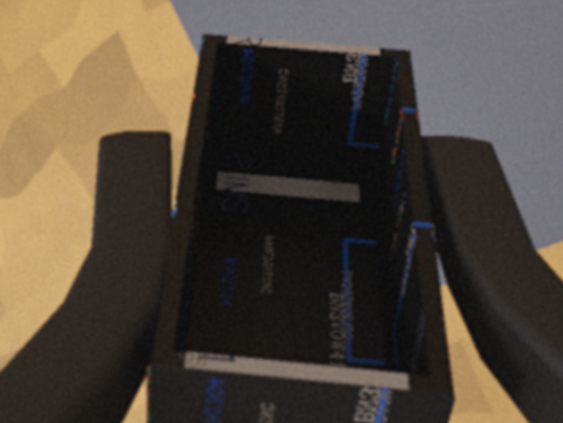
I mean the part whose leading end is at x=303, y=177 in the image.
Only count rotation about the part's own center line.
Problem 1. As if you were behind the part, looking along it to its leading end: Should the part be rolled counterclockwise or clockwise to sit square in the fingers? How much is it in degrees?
7° clockwise
